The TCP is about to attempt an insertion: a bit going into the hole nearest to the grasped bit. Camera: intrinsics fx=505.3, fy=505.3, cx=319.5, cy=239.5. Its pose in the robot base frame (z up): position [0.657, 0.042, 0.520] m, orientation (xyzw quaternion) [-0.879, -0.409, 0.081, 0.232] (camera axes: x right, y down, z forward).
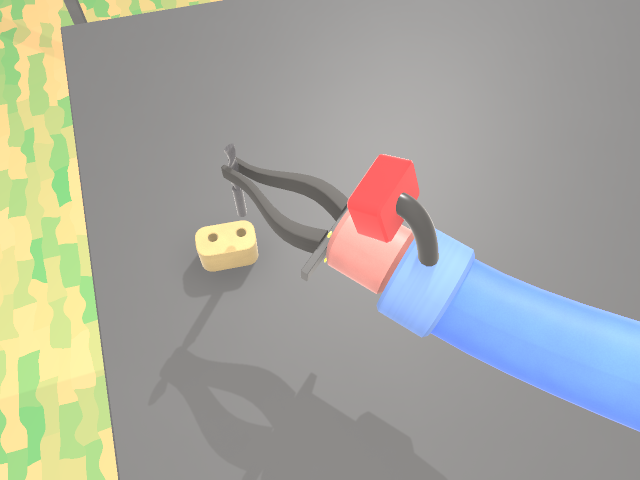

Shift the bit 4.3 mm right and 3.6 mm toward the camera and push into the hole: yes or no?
No. That move goes the wrong way. Swing the bit's top 3° away from the camera, pivoting on its bottom. Move the bit 4.3 mm left and 3.6 mm toward the camera. Then push it straight in.

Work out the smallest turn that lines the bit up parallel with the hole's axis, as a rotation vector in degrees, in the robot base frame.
[-2, -2, 0]

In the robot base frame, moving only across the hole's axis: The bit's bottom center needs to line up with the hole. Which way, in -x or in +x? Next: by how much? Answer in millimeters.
+x, 1.1 mm

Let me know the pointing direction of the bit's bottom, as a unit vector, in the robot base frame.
[-0.03, 0.03, -1.00]
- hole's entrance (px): (241, 232)
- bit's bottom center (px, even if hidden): (242, 213)
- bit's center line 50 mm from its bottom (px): (236, 185)
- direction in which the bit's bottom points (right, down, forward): [-0.04, 0.43, 0.90]
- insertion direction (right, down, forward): [-0.05, 0.47, 0.88]
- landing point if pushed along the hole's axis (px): (244, 228)
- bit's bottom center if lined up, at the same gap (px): (238, 217)
